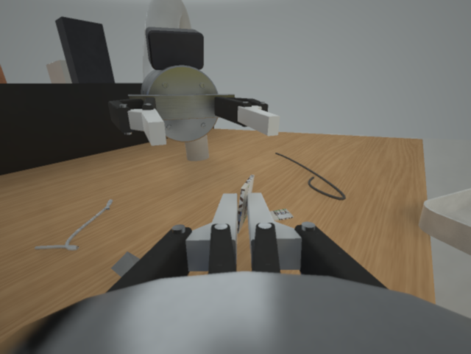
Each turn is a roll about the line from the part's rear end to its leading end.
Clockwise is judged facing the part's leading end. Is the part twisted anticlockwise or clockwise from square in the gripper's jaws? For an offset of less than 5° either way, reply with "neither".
Anticlockwise
